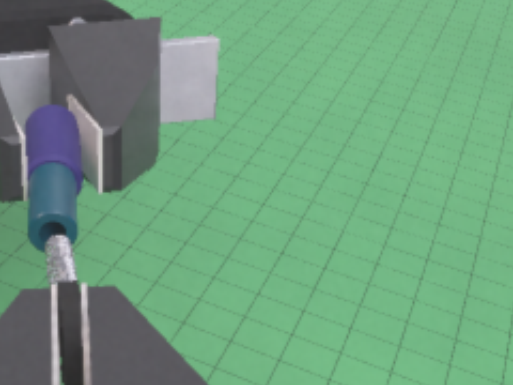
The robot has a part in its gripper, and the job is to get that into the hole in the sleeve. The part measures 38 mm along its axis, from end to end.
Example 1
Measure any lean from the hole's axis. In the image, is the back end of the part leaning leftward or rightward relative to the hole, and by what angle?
Rightward, 2.8°
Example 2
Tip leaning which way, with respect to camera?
Away from the camera.
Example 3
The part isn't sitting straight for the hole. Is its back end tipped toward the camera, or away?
Toward
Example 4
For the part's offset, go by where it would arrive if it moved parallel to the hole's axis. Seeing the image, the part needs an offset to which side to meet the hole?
The left
